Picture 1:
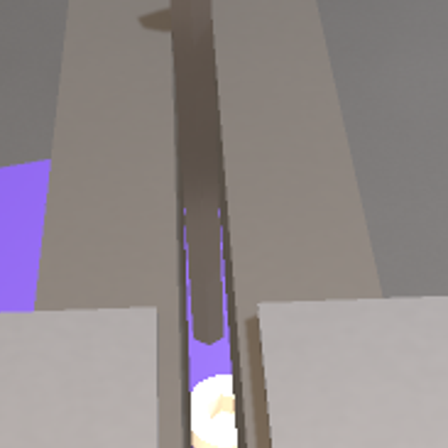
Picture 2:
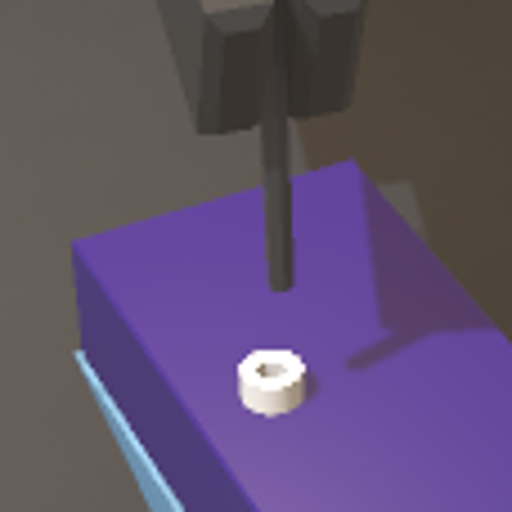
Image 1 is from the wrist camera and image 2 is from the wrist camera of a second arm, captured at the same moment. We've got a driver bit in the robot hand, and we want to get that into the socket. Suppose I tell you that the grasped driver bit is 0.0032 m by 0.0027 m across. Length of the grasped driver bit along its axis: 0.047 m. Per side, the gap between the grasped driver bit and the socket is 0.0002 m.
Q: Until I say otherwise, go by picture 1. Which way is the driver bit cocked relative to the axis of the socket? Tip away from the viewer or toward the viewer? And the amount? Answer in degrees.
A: 0°

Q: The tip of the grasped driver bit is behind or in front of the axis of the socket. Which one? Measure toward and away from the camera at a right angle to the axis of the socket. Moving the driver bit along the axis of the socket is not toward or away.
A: Behind

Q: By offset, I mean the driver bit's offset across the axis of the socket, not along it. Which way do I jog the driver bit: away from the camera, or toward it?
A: toward

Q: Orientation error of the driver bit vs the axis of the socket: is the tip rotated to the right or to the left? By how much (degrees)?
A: 0°

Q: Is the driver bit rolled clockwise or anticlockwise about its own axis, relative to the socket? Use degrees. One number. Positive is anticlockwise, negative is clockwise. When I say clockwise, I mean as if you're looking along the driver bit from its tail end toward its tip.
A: -9
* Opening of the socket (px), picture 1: (225, 410)
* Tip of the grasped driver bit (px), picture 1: (208, 330)
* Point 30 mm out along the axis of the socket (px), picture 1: (218, 240)
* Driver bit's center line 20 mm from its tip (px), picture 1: (201, 206)
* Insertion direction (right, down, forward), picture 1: [0.09, 0.67, 0.74]
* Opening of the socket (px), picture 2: (271, 368)
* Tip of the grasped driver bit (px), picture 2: (281, 285)
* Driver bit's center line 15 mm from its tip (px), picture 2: (276, 171)
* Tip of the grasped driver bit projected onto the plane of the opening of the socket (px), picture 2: (285, 375)
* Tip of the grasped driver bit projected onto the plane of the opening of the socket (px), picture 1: (211, 394)

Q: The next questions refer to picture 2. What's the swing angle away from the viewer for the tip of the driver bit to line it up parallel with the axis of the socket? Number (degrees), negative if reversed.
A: 0

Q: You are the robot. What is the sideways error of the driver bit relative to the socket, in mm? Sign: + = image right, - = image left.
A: +1.5 mm

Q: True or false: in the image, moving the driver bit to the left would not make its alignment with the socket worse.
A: True
